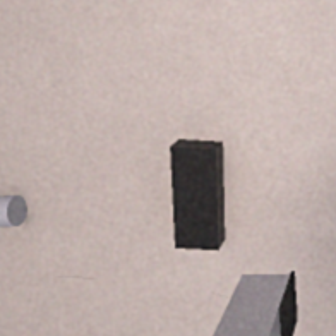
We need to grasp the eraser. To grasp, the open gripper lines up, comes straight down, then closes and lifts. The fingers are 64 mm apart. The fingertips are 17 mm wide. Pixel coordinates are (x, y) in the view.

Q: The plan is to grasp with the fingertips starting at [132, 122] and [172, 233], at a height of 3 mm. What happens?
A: A finger hits the eraser on the way in.
